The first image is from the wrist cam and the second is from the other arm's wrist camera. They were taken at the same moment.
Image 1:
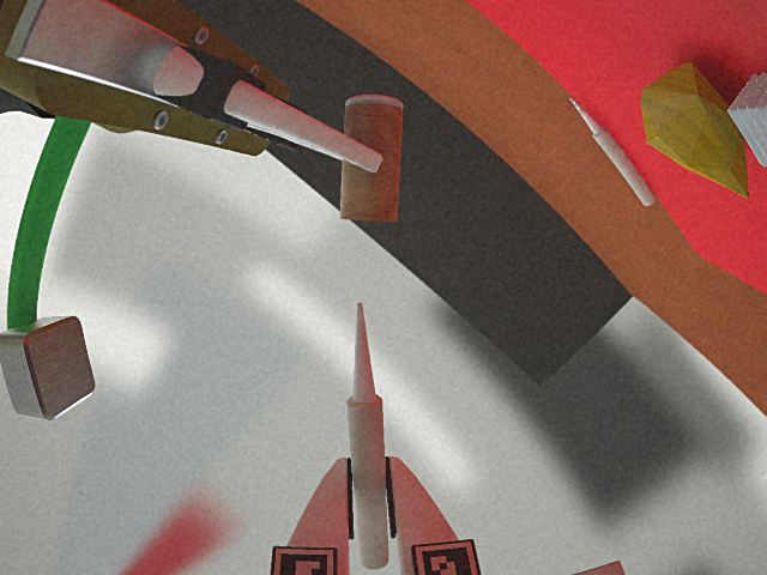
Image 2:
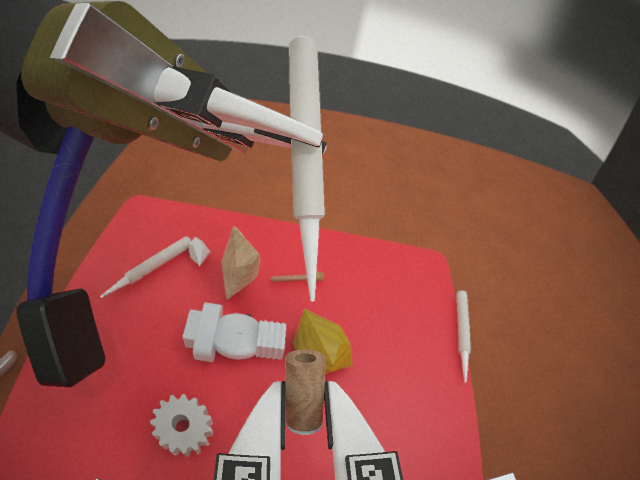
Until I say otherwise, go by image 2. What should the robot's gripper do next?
Tilt the gripped nozzle's back end 4° right and 5° closer to the camera, pivoting on its tip. Shift the gripped nozzle 2.0 mm left and 1.6 mm farther from the camera. Then slide it straight in.
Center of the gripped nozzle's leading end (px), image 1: [359, 302]
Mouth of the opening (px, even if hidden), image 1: [368, 219]
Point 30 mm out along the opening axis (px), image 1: [363, 331]
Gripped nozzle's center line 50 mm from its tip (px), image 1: [368, 462]
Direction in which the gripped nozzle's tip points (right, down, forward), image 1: [-0.04, -0.99, -0.14]
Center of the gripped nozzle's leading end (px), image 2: [312, 300]
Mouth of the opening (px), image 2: [305, 357]
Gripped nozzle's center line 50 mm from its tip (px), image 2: [306, 154]
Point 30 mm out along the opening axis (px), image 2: [307, 278]
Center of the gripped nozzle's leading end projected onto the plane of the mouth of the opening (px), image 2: [310, 360]
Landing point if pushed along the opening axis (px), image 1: [363, 219]
